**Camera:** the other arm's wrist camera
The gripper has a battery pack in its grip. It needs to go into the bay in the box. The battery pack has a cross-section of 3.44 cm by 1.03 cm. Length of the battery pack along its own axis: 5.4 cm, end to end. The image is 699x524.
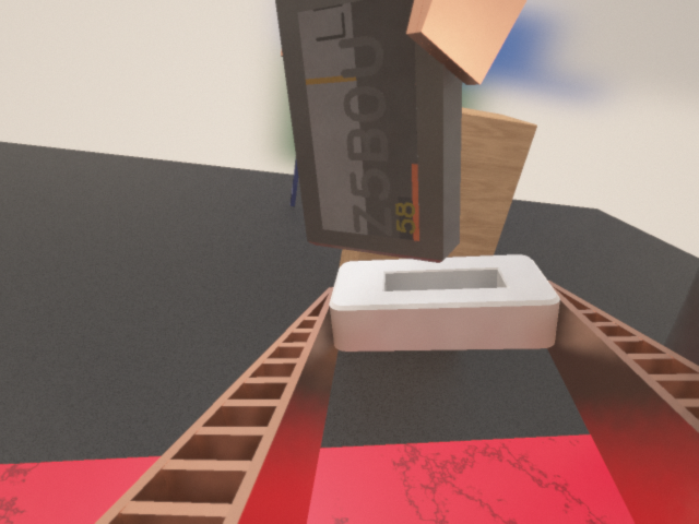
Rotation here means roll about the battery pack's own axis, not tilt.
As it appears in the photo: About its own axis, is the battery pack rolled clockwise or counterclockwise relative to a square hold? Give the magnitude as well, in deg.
counterclockwise, 19°
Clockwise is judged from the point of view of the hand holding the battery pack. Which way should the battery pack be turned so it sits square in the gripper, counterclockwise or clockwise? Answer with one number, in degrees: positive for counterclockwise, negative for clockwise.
-19
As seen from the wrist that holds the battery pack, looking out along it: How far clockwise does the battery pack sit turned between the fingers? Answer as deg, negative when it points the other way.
-19
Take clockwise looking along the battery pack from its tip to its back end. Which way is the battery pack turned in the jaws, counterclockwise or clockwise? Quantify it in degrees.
clockwise, 19°
